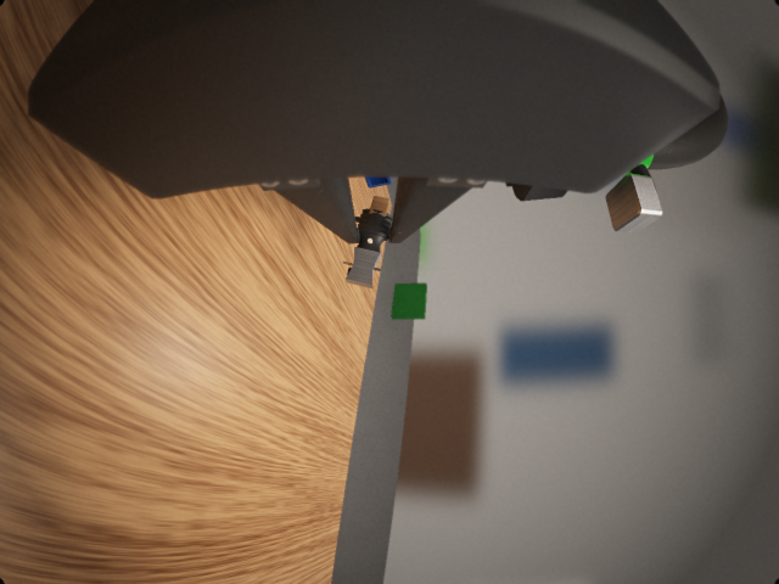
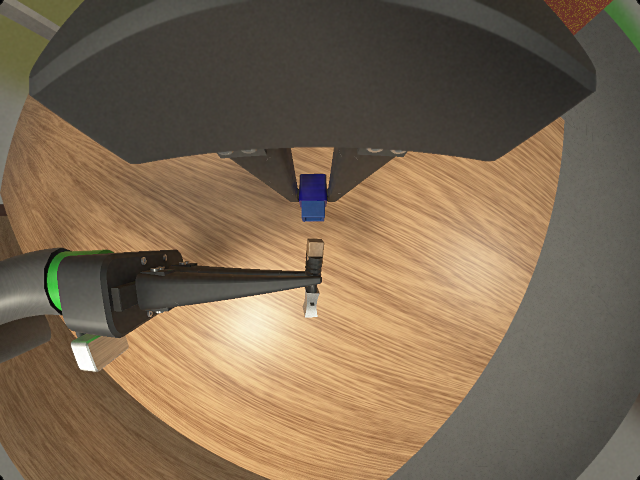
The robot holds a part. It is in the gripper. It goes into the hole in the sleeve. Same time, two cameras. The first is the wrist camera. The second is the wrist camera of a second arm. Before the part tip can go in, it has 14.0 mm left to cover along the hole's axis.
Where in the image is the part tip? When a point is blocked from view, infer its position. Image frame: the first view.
(381, 201)

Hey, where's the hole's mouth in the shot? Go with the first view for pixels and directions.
(378, 180)

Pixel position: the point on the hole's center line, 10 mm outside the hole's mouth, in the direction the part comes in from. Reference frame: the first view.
(380, 194)

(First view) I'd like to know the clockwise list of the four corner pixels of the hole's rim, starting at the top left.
(368, 178), (385, 174), (387, 183), (371, 186)

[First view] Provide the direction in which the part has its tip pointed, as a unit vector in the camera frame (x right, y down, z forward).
[0.23, -0.95, 0.22]

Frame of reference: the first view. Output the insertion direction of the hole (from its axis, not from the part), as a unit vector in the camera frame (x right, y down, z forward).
[-0.15, -0.97, 0.17]

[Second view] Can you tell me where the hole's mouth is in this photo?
(313, 219)

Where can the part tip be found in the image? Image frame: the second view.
(315, 240)

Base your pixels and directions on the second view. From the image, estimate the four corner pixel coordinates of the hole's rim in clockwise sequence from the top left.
(304, 217), (321, 217), (321, 221), (305, 221)

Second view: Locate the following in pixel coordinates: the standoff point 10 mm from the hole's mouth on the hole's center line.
(313, 234)

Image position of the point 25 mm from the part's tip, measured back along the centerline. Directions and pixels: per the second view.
(312, 276)

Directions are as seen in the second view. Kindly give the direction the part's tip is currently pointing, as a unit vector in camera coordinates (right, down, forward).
[0.09, -0.97, -0.23]

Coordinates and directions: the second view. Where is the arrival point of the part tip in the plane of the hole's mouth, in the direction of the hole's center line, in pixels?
(315, 219)

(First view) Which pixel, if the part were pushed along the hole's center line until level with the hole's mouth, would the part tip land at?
(378, 181)

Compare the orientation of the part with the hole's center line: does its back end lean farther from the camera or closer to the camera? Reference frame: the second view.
Farther

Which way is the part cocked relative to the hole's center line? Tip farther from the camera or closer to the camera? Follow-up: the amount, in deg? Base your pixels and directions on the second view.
21° closer

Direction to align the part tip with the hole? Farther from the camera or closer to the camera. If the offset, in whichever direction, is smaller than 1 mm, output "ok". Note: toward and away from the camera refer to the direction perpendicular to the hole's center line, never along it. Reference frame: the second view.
ok

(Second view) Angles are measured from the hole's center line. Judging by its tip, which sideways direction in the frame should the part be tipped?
Left

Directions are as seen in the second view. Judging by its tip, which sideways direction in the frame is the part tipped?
Right

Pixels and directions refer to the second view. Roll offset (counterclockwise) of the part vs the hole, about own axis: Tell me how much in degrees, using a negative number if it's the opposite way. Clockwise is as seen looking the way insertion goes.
-9

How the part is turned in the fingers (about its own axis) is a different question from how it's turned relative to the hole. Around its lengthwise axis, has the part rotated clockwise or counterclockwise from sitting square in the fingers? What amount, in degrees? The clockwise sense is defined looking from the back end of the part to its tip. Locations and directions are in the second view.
0°
